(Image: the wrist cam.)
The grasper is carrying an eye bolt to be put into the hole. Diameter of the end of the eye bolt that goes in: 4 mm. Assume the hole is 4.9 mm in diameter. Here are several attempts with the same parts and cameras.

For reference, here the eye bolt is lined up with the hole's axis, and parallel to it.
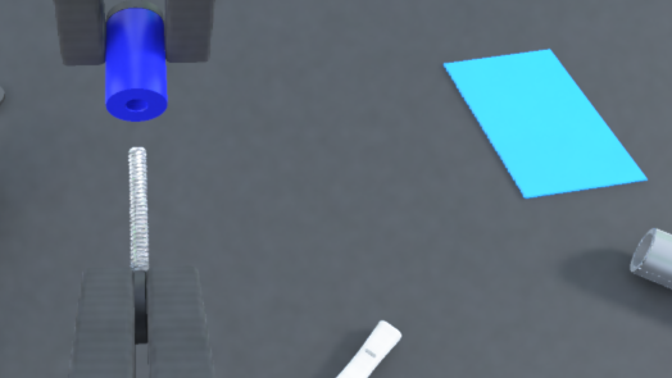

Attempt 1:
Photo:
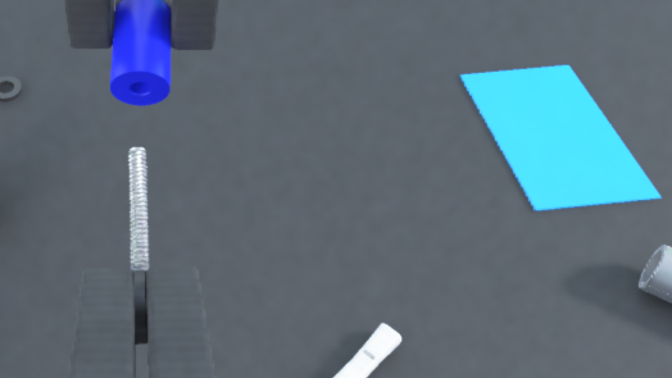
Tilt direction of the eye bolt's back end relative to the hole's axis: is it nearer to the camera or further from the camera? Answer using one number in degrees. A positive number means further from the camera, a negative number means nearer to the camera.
1

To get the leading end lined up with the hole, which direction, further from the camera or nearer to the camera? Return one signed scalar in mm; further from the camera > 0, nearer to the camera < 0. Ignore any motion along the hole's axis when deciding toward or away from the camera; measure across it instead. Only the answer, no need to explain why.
1
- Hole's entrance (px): [140, 88]
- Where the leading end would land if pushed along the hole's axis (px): [140, 85]

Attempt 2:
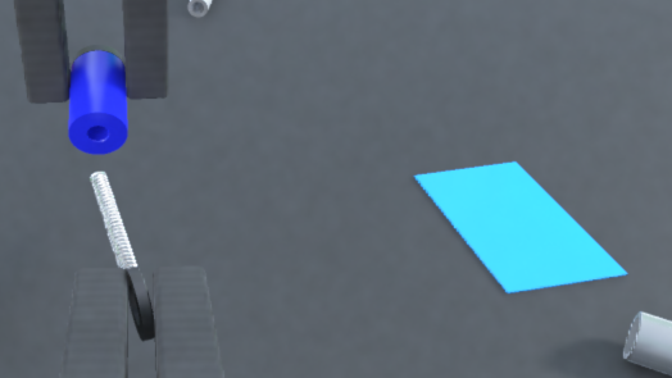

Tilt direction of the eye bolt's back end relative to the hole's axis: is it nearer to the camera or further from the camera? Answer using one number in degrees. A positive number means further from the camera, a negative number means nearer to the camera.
-1

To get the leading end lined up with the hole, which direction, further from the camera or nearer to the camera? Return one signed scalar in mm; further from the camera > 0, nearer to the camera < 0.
-3
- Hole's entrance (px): [98, 134]
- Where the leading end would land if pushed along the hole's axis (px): [98, 142]

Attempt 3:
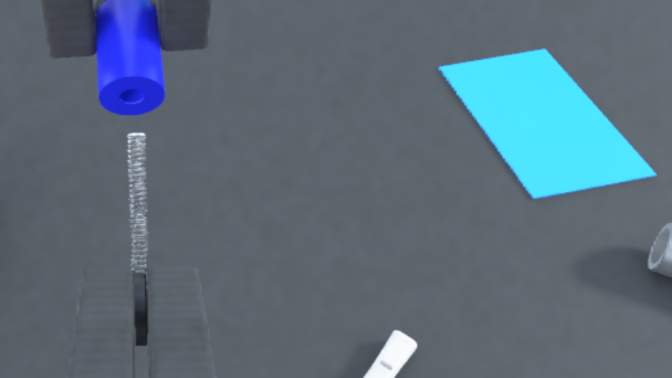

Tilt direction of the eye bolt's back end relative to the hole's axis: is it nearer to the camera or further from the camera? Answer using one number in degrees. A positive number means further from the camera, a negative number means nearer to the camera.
23

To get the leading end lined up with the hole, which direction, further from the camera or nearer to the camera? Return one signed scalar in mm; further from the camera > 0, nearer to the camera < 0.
-1
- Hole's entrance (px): [131, 96]
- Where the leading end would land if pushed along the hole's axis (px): [133, 99]
